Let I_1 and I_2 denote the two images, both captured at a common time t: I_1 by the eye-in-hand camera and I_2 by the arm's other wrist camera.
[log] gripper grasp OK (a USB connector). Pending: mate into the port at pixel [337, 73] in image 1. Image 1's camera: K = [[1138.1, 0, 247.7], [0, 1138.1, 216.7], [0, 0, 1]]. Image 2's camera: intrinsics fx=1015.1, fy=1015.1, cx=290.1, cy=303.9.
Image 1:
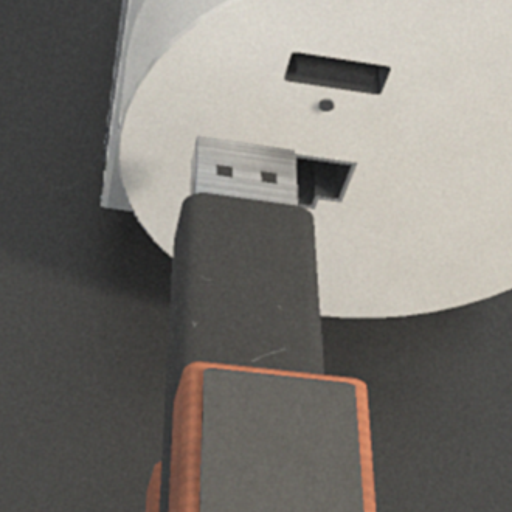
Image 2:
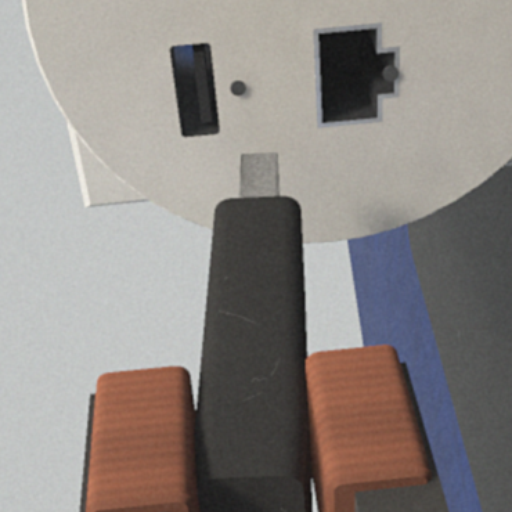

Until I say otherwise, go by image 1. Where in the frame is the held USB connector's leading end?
(242, 155)
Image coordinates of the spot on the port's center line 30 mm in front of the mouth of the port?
(347, 270)
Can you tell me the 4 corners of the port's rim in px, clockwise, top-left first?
(291, 50), (392, 66), (380, 95), (282, 80)
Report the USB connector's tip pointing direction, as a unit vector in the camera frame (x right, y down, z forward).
[-0.01, -0.72, 0.70]
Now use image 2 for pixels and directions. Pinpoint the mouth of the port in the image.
(195, 91)
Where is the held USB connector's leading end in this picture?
(262, 194)
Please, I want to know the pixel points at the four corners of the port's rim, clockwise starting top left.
(168, 46), (210, 42), (220, 134), (181, 137)
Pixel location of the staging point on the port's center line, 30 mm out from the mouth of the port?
(202, 222)
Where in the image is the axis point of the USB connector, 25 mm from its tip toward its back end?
(259, 320)
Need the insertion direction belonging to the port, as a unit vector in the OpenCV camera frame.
[-0.10, -0.61, 0.79]
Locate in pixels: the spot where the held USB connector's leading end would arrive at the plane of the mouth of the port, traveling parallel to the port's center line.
(257, 157)
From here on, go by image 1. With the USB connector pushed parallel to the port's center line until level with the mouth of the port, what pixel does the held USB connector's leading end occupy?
(243, 101)
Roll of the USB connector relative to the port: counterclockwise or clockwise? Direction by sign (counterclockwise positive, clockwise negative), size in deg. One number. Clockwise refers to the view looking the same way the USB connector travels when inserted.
-0.5
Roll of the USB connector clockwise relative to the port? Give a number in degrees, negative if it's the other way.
0.5
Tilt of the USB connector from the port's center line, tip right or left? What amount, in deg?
1.2° left
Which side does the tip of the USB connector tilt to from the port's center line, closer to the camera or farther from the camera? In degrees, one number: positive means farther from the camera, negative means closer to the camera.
4.9
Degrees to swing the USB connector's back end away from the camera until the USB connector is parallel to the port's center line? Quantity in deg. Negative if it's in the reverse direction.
4.9
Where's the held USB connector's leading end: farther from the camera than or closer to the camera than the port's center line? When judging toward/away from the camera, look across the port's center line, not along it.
farther
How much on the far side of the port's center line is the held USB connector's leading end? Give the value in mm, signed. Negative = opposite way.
4
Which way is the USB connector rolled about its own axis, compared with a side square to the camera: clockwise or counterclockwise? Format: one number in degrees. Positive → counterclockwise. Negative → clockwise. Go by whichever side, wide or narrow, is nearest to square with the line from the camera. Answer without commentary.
-11.5
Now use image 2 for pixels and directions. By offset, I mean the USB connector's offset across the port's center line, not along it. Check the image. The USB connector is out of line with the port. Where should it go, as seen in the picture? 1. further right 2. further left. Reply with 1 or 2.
2
